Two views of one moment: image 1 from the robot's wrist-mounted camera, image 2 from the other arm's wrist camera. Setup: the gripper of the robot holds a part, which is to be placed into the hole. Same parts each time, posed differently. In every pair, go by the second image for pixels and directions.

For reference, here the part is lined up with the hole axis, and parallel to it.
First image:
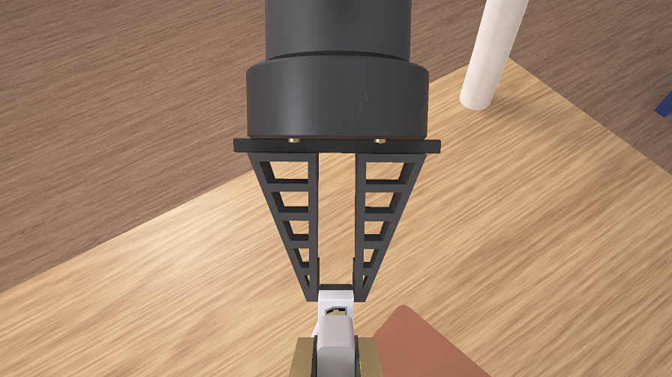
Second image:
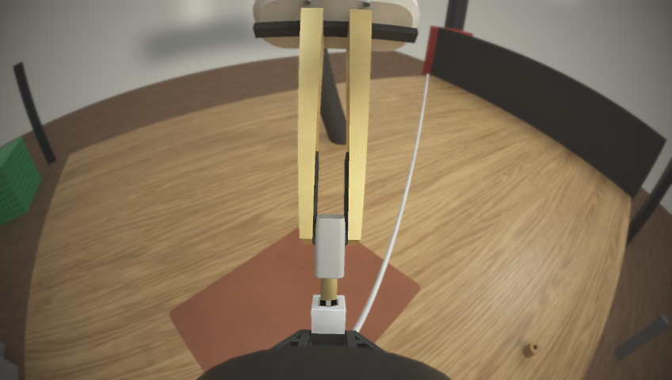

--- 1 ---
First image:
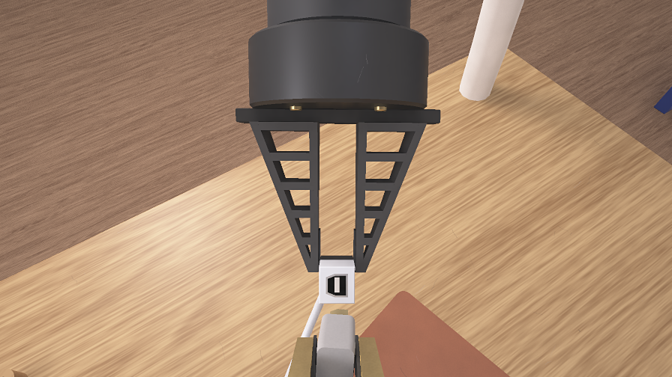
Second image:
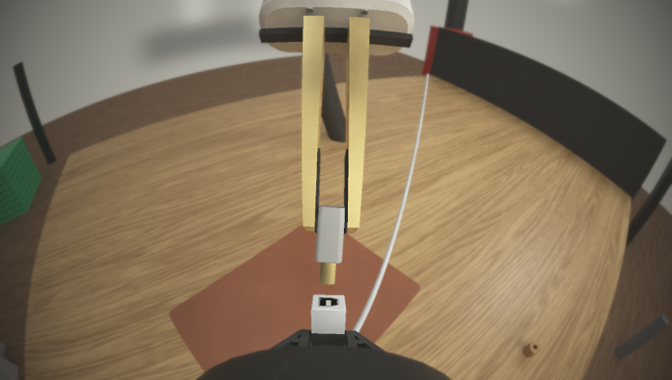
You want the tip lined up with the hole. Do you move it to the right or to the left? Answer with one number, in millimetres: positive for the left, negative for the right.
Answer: -0.8

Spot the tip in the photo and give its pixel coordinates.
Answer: (327, 282)

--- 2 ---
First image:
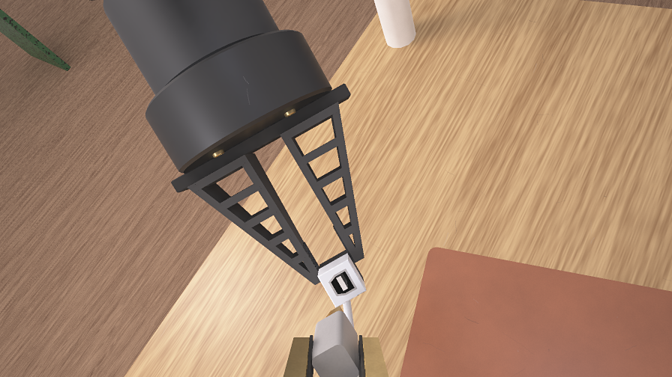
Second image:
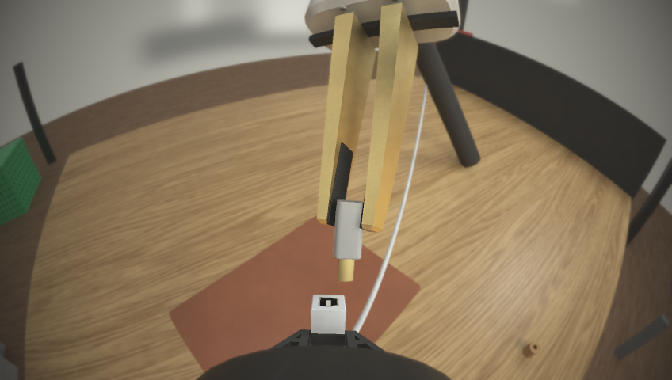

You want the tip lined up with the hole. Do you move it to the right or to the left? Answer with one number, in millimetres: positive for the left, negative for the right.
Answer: 7.4

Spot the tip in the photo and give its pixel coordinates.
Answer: (344, 278)
